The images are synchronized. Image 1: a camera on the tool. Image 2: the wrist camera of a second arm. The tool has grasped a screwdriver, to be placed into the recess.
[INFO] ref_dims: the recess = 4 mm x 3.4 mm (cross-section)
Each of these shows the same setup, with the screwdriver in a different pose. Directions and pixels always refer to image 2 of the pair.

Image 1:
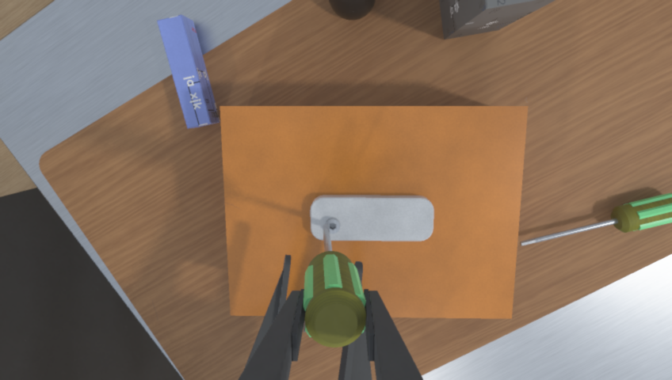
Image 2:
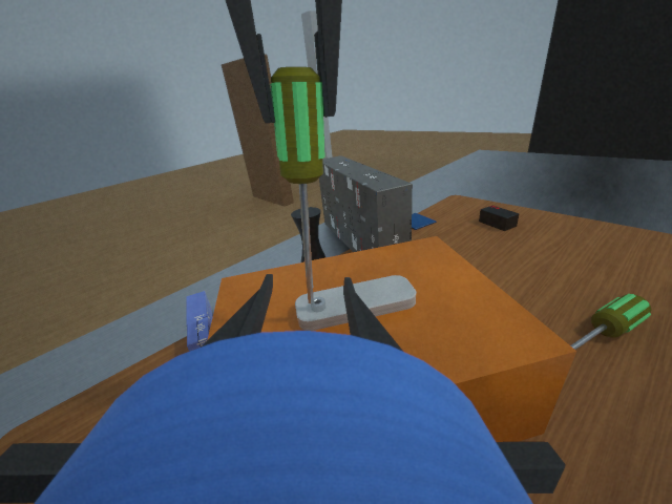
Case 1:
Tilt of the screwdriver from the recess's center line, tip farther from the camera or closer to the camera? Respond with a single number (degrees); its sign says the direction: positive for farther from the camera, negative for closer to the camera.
-1
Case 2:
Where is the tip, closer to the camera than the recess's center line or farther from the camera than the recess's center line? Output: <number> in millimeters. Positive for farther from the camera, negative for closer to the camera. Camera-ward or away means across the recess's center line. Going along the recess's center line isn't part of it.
-0.1
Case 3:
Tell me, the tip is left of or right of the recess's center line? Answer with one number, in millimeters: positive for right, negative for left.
-3.7
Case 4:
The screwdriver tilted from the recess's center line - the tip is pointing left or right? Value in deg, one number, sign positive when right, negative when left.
-5
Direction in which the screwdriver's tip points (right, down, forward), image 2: [0.02, 0.89, 0.46]
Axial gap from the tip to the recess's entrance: 0.3 mm

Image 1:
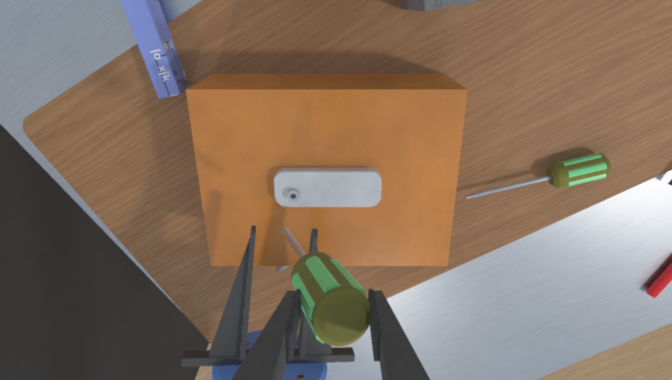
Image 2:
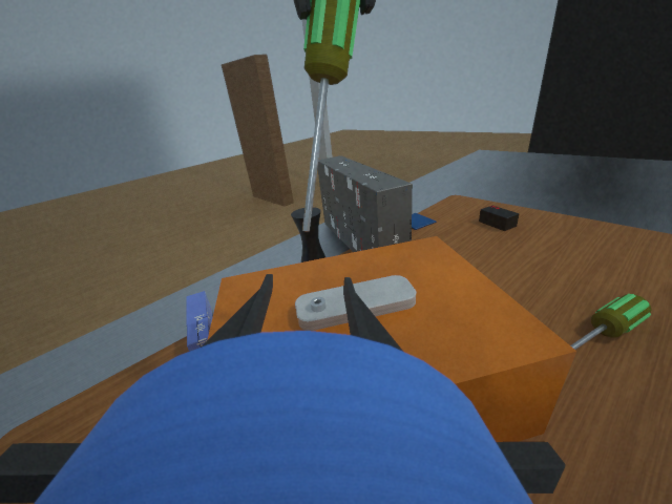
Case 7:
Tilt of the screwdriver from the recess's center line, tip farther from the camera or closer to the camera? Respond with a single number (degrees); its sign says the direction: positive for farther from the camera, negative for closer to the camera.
-15
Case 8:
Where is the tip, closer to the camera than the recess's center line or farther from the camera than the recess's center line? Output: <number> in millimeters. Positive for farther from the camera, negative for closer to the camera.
0.0
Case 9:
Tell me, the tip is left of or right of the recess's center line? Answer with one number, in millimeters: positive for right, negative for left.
-0.1
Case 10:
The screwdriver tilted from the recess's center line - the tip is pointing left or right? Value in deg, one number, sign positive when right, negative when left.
-16
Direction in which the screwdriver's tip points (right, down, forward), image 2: [-0.15, 0.97, 0.21]
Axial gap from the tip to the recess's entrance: 42.9 mm
